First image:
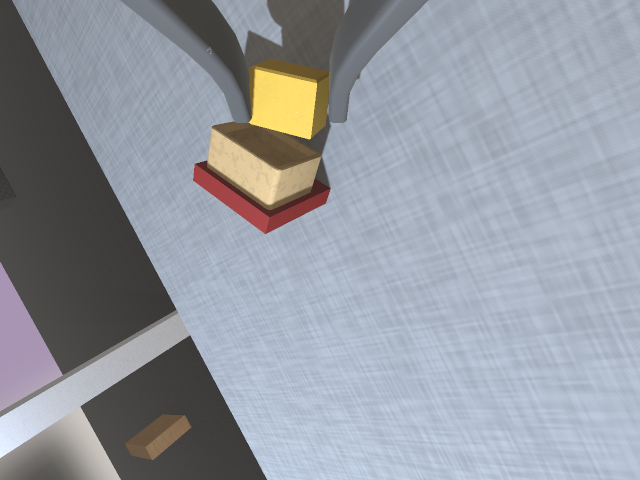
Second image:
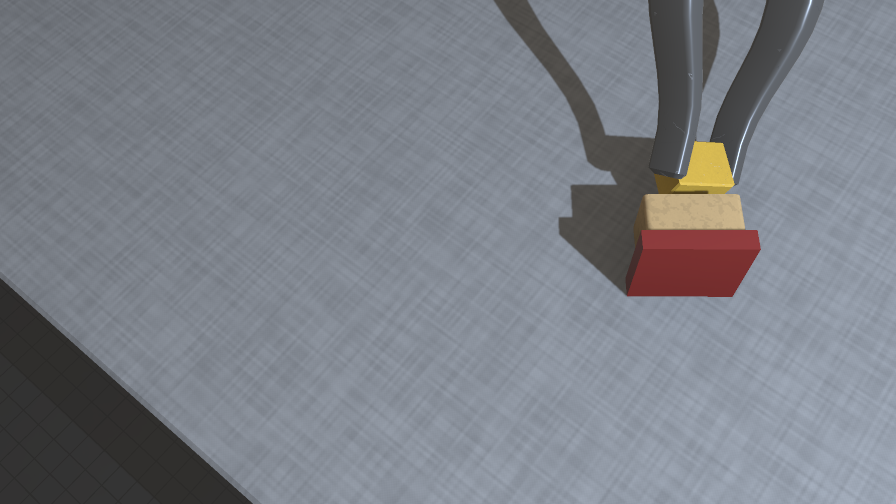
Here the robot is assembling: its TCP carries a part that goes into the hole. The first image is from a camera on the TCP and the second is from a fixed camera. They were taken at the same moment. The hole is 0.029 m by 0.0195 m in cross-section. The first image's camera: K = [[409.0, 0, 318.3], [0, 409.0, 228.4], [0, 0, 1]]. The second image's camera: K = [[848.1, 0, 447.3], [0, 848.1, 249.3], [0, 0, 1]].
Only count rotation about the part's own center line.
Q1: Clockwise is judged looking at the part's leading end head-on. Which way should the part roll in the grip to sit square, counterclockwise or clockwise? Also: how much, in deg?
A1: 20 degrees clockwise
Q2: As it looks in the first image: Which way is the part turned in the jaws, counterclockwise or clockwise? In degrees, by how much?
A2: 20 degrees clockwise
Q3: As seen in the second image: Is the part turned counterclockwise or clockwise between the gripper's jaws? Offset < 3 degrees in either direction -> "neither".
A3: counterclockwise
